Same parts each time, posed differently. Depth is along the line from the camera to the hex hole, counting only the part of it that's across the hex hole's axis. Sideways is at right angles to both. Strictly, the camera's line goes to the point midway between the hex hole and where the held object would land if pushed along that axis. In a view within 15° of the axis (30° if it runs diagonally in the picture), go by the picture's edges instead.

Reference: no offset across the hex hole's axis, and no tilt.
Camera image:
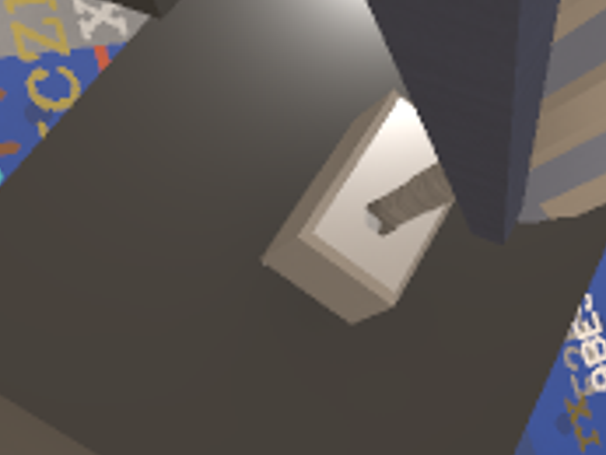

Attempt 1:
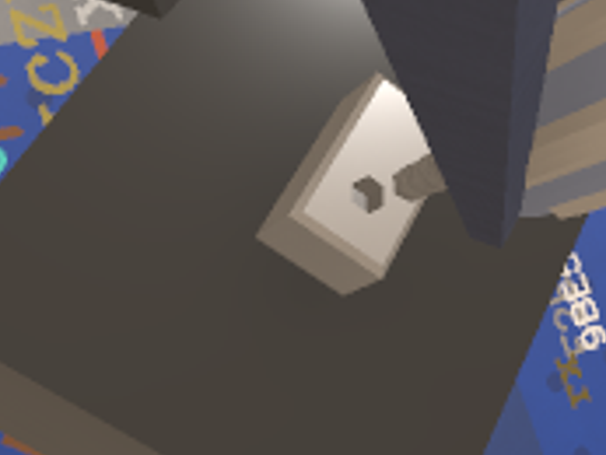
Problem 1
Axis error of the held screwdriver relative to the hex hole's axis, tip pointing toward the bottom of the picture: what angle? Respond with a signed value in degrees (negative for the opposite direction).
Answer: -2.4

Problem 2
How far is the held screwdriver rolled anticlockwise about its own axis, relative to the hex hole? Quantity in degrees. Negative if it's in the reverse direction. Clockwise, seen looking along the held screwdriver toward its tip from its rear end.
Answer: 7.4

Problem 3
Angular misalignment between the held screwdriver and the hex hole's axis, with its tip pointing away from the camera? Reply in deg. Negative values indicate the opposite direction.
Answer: 4.0

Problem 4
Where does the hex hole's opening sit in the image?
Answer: (368, 194)

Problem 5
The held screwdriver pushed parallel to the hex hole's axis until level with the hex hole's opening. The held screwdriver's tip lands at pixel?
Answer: (372, 204)
